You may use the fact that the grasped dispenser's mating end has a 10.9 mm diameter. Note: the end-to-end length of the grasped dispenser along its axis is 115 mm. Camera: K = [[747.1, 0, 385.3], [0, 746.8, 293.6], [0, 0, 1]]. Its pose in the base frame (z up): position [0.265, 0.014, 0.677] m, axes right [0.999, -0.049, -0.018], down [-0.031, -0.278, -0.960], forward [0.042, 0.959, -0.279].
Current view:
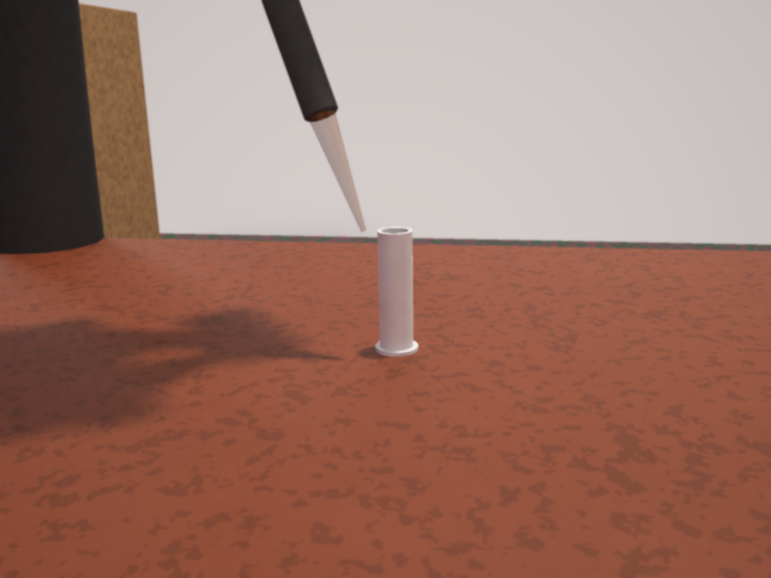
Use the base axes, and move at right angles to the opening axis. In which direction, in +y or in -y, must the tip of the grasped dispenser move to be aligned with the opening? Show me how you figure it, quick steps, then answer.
Move right ≈ 12.7 mm, along [1.00, -0.04, 0.00]
Move away from the camera ≈ 6.6 mm, along [0.04, 1.00, 0.00]
y: 12.7 × -0.04 + 6.6 × 1.0 = 6.1 mm
=> +y

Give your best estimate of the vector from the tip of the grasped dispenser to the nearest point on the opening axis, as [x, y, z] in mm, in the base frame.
[12.9, 6.2, 0.0]

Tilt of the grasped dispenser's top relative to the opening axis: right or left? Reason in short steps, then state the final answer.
Leading end at (363, 230)
50 mm back along its center line: (321, 113)
If it were straight, that would be at (360, 102)
The difference has a component of 40.9 px left
At about 2.55 px/mm, that's 40.9 / 2.55 = 16.0 mm
Its top leans asin(16.0 / 50) = 19° that way, so its leading end points right
=> left

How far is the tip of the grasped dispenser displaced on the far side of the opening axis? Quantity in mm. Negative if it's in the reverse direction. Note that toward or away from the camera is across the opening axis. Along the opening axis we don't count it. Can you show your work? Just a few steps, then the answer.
Leading end at (363, 230), opening at (394, 230)
Gap along the axis ≈ 1.5 mm
Pushed straight in, it lands at (363, 234)
Its miss has a component of 3.3 px toward the camera
Scale that way ≈ 0.49 px/mm
Offset = 3.3 / 0.49 = 6.7 mm
=> -6.7

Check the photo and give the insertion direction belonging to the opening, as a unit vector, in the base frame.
[0.00, 0.00, -1.00]

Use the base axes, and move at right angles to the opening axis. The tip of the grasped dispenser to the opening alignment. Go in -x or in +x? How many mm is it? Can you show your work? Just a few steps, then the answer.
Move right ≈ 12.7 mm, along [1.00, -0.04, 0.00]
Move away from the camera ≈ 6.6 mm, along [0.04, 1.00, 0.00]
x: 12.7 × 1.0 + 6.6 × 0.04 = 13.0 mm
=> +x, 13.0 mm

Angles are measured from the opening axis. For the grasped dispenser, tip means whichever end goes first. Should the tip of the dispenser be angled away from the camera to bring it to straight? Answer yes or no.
yes

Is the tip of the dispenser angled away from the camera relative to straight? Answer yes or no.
no

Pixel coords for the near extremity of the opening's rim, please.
(395, 233)

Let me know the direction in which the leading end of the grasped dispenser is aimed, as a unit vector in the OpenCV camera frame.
[0.34, 0.94, 0.00]

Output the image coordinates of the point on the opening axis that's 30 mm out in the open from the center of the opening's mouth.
(393, 156)

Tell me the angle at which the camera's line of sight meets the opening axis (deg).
79°

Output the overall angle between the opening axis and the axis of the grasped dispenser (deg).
25°
